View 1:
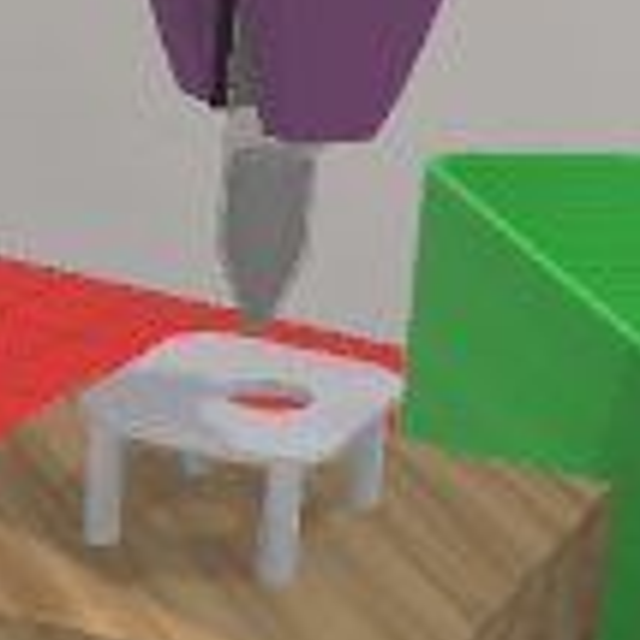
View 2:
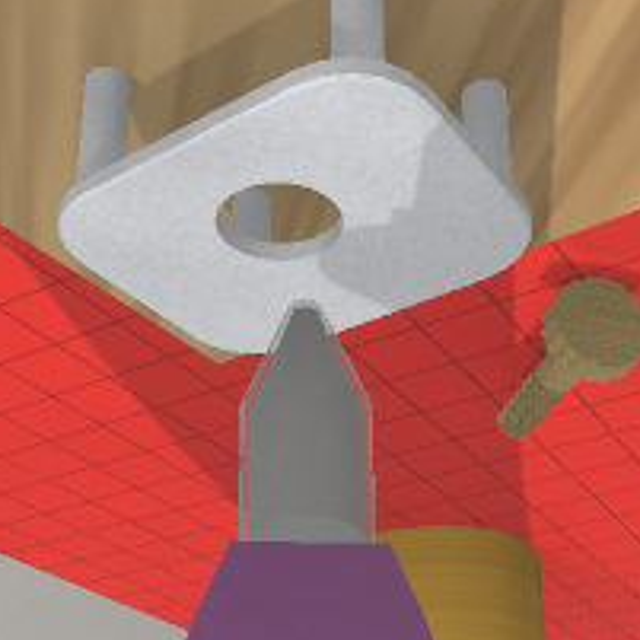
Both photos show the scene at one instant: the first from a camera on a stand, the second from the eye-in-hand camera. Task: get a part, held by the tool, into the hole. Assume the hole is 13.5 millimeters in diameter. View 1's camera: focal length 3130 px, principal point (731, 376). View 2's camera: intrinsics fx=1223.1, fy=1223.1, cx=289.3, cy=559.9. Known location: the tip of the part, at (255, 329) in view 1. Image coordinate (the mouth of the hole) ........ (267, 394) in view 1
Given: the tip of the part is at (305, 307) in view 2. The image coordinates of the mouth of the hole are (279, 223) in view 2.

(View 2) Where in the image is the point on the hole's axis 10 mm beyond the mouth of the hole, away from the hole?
(277, 305)

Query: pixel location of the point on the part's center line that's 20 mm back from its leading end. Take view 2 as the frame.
(306, 485)

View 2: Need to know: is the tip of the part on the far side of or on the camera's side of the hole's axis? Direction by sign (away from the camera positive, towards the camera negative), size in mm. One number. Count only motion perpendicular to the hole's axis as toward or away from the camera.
0.2

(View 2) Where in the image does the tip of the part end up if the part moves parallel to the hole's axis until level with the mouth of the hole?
(306, 225)

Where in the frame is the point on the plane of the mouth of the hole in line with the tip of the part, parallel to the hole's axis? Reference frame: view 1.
(249, 396)

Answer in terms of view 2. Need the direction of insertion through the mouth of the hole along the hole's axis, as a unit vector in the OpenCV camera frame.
[0.01, -0.94, 0.35]

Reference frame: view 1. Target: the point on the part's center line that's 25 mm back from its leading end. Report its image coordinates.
(270, 160)

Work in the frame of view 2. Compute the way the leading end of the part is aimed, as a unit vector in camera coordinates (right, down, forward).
[0.00, -0.93, 0.37]

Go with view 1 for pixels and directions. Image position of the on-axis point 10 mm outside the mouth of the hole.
(273, 328)

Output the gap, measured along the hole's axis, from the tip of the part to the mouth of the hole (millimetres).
10.1 mm

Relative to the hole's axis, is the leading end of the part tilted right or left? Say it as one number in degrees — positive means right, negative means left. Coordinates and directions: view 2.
-1

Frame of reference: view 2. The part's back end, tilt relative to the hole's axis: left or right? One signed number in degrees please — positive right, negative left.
1

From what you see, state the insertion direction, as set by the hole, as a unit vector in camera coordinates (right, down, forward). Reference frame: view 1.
[-0.13, 0.94, 0.31]

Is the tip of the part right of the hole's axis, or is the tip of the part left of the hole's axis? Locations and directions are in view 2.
Right

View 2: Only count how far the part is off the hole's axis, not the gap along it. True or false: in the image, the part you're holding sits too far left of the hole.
False
